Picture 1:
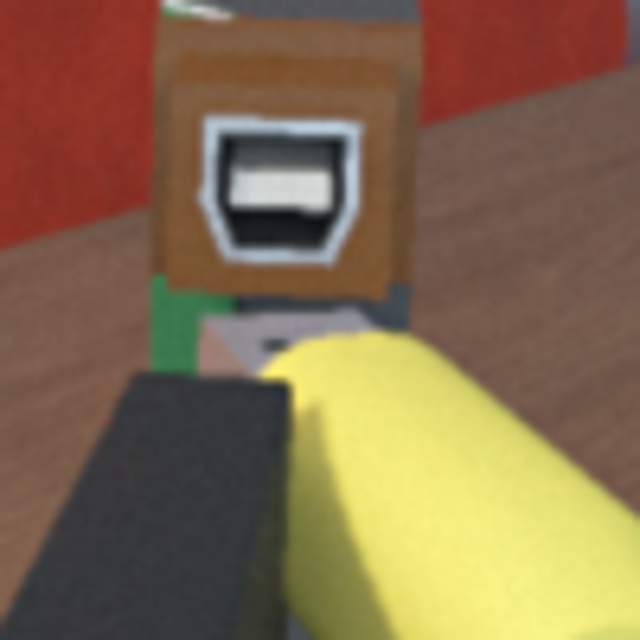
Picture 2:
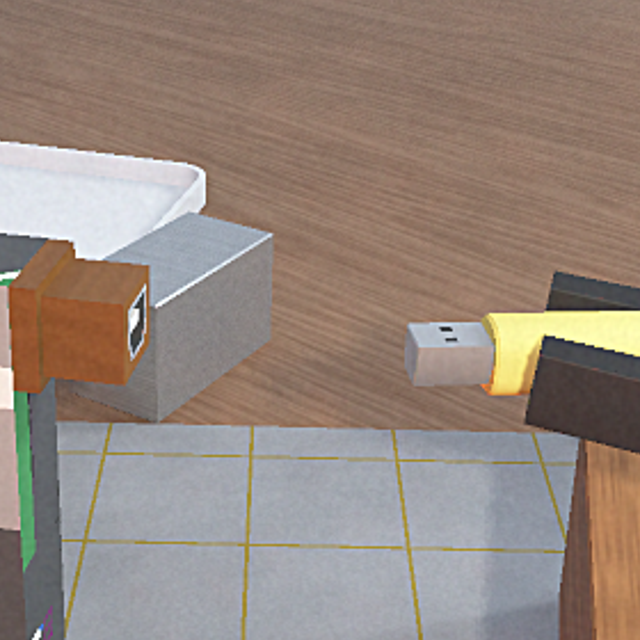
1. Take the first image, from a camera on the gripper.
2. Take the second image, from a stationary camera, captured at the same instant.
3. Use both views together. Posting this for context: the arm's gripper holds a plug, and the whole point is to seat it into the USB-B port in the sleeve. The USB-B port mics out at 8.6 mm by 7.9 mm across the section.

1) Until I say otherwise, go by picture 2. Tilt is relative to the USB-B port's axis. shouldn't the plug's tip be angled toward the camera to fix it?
no
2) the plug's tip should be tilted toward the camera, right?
no
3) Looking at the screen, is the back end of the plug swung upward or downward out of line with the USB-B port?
upward
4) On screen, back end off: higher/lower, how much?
Higher, 7°
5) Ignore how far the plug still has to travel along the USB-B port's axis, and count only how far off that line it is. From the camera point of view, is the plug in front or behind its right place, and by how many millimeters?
Behind, 1.1 mm
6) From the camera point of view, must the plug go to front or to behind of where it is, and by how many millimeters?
To front, 1.1 mm
